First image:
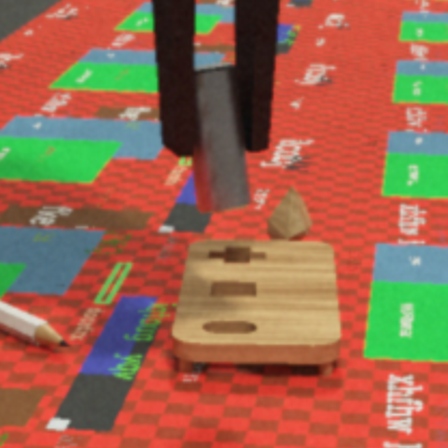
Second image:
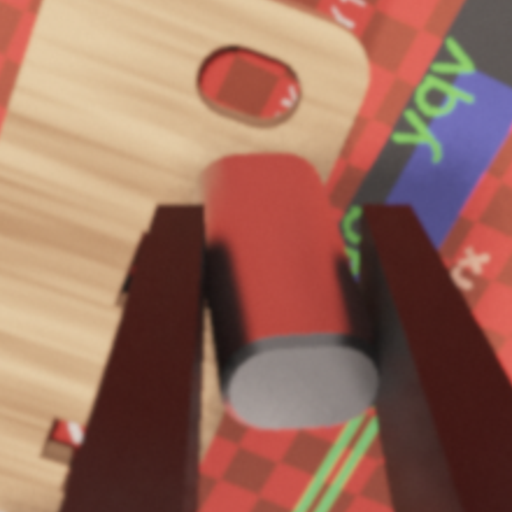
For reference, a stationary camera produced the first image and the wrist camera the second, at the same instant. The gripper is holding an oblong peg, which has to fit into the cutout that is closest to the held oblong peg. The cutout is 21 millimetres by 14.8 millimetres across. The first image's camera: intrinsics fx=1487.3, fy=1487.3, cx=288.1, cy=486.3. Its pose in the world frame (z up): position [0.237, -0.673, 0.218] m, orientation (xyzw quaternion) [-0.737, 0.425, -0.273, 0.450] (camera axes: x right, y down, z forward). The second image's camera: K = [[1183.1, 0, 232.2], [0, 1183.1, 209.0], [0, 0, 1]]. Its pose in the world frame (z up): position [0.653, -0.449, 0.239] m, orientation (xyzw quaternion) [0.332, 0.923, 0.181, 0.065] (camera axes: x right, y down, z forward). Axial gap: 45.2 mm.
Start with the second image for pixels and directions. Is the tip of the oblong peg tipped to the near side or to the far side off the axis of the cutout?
Near side
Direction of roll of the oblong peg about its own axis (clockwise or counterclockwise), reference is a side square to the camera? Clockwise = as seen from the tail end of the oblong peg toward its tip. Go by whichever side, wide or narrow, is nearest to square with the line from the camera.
Clockwise
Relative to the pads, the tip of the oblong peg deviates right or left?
Left
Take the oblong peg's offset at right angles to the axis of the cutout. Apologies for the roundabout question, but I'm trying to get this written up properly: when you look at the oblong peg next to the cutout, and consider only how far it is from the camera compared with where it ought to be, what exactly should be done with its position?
Move it closer to the camera
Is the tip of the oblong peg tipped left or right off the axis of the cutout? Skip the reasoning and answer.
Left
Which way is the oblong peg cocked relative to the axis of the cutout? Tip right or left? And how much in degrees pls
5 deg left
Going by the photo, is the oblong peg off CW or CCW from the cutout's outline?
It's off 21° CCW.
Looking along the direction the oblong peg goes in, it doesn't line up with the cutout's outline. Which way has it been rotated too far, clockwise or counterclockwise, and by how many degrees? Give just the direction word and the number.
counterclockwise 21
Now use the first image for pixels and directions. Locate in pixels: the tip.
(225, 208)
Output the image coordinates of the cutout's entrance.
(229, 327)
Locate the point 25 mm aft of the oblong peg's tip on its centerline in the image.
(216, 139)
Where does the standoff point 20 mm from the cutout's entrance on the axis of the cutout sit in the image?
(230, 276)
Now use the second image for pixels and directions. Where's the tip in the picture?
(257, 190)
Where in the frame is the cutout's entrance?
(248, 87)
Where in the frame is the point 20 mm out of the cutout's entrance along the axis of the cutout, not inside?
(250, 119)
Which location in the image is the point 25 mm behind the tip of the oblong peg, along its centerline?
(277, 274)
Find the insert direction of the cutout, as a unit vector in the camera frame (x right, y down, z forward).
[0.00, -0.38, 0.93]
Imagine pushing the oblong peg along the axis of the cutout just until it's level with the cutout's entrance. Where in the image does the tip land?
(252, 105)
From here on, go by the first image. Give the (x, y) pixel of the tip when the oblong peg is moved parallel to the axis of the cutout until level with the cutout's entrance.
(225, 324)
